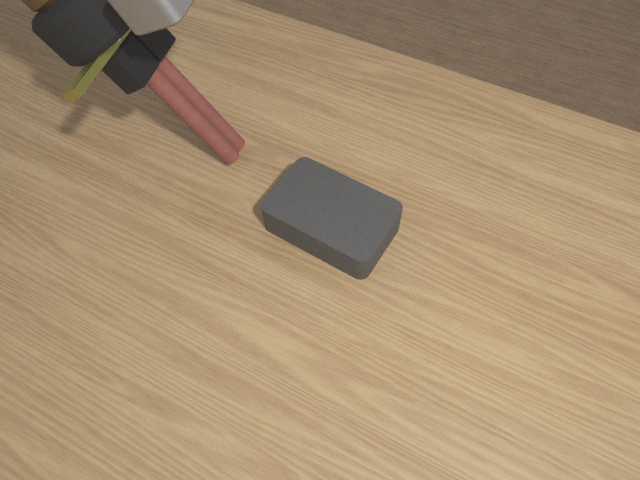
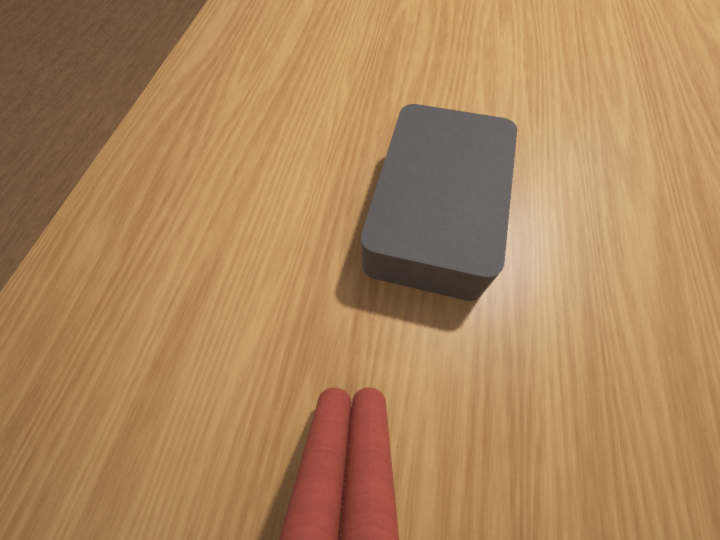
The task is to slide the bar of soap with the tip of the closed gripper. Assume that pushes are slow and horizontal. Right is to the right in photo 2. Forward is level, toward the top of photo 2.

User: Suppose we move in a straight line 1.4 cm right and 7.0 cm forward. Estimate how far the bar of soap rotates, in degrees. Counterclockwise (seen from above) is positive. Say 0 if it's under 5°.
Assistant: -13

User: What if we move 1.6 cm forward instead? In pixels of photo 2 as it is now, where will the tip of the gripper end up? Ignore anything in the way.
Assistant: (352, 354)

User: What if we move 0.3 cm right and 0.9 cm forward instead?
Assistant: (361, 374)
